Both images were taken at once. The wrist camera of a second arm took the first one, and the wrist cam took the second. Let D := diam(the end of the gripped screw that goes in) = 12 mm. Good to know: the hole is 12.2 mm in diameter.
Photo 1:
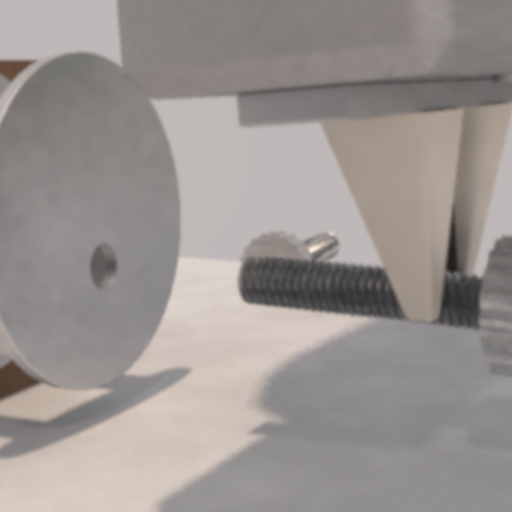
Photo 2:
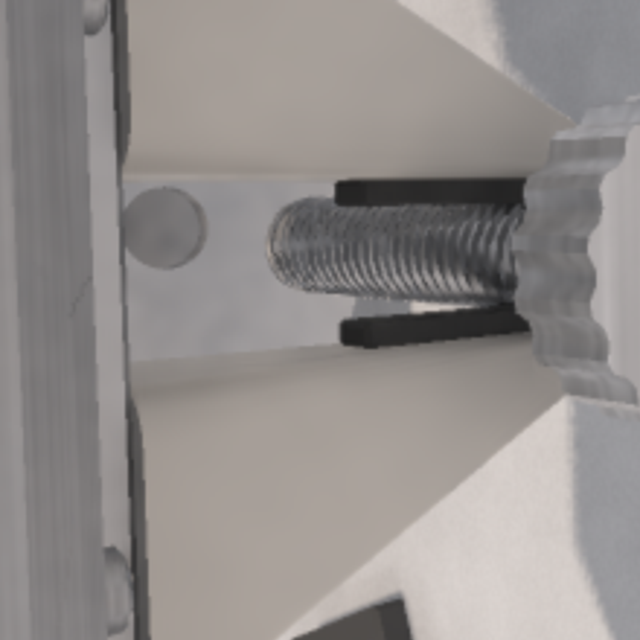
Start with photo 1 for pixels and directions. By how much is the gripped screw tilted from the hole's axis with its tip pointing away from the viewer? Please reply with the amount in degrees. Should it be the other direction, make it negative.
0
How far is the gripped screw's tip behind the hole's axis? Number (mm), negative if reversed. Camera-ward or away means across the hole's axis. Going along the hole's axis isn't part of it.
-2
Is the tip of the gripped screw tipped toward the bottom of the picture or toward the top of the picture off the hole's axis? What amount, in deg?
4 degrees up
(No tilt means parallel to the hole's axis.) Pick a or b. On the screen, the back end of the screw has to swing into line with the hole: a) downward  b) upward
b
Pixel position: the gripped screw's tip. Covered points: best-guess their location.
x=248, y=279
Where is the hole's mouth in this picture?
x=103, y=266
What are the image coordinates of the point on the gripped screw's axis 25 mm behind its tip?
x=346, y=289
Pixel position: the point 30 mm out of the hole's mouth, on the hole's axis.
x=202, y=268
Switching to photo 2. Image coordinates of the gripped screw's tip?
x=309, y=244
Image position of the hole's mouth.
x=165, y=228
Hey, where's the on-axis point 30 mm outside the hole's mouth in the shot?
x=247, y=226
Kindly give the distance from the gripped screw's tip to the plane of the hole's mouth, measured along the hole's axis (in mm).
44
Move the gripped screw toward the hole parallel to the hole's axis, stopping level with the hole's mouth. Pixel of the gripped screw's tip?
x=179, y=243
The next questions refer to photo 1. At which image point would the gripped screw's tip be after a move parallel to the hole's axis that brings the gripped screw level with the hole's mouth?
x=99, y=275
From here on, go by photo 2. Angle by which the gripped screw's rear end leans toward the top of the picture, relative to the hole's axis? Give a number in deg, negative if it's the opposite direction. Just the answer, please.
-1
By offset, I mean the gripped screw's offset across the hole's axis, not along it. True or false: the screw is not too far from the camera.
False
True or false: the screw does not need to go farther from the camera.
True
